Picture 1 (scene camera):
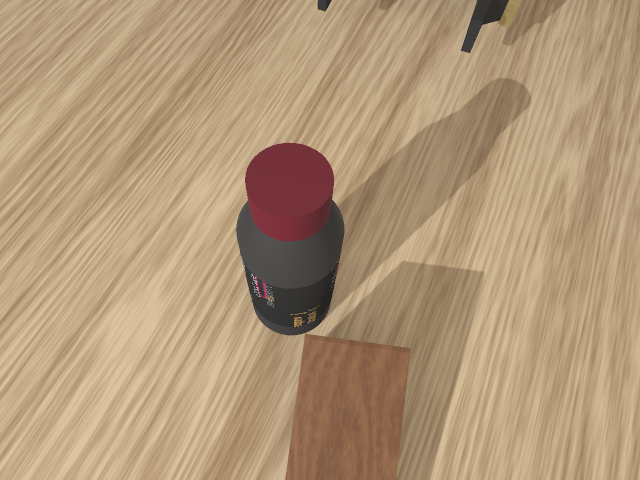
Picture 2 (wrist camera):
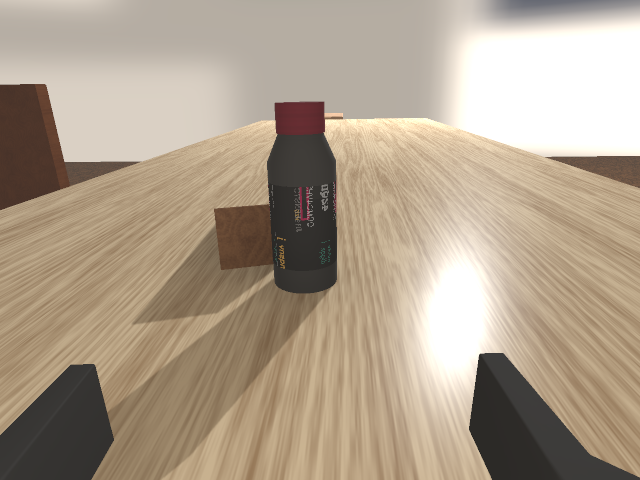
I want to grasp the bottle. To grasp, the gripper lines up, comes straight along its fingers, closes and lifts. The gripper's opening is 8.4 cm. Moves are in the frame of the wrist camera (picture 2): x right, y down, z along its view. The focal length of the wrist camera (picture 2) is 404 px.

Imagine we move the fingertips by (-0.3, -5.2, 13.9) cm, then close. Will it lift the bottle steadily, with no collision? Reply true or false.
false

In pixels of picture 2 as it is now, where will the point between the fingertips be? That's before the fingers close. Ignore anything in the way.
(302, 212)

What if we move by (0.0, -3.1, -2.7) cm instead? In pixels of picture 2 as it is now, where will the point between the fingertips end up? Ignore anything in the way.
(277, 269)

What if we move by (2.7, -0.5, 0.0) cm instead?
(409, 376)

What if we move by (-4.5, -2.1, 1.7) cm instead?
(127, 295)

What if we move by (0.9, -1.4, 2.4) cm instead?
(327, 318)

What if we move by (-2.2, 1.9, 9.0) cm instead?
(256, 363)

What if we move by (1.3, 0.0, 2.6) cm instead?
(341, 363)

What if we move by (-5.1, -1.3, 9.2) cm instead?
(194, 290)
